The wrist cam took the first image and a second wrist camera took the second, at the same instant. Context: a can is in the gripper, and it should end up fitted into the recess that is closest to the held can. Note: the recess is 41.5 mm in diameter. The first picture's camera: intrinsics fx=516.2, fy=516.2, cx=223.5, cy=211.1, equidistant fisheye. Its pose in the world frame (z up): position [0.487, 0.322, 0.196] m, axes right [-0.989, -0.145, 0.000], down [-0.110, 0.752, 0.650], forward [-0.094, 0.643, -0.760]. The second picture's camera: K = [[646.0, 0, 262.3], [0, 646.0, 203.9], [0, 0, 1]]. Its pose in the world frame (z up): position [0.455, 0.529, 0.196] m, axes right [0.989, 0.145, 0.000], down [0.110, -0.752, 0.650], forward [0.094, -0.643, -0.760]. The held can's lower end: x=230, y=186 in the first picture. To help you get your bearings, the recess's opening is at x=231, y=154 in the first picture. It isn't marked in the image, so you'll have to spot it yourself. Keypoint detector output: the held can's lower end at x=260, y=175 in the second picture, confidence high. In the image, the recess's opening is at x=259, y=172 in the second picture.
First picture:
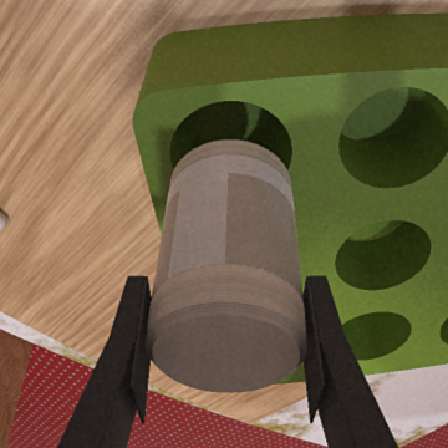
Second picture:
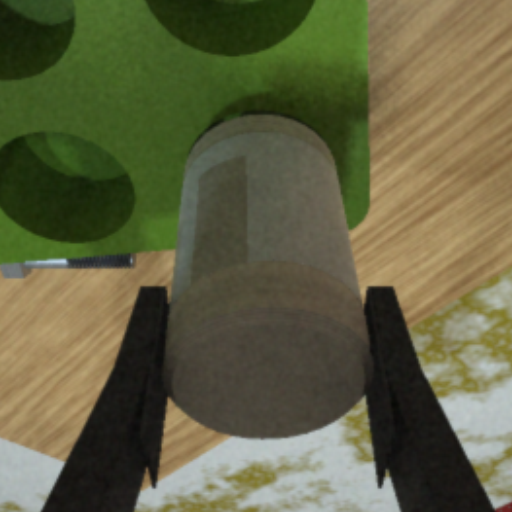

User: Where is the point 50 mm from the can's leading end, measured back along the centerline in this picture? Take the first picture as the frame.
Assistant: x=227, y=307
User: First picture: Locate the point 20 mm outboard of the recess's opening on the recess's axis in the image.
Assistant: x=231, y=191
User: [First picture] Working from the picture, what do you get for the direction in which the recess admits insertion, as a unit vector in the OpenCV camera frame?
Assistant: [0.00, -0.65, 0.76]
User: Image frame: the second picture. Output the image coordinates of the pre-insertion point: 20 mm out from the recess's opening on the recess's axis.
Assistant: x=259, y=220
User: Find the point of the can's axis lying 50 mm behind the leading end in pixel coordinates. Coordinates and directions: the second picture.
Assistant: x=266, y=321
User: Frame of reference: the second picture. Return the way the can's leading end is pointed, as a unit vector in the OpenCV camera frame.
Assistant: [-0.03, -0.63, 0.77]
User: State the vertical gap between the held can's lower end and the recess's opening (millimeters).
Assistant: 9.1 mm
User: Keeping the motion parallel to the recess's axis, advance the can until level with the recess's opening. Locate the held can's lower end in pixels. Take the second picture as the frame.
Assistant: x=260, y=154
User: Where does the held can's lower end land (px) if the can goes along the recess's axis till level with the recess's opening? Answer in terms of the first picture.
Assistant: x=230, y=170
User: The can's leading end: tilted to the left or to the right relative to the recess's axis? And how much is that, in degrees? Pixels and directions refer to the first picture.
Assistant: right, 2°
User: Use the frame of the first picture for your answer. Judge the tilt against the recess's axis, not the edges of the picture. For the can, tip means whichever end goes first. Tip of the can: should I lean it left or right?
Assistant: Left.
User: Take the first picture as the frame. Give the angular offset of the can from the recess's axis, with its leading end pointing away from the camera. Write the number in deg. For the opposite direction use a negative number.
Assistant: -1
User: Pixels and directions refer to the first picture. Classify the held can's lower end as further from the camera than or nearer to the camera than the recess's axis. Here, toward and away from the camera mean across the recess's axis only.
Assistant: further
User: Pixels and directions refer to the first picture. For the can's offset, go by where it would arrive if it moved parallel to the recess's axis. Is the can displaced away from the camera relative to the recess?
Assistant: Yes
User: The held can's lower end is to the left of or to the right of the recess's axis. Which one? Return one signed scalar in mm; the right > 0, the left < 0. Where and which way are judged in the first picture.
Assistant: -0.3
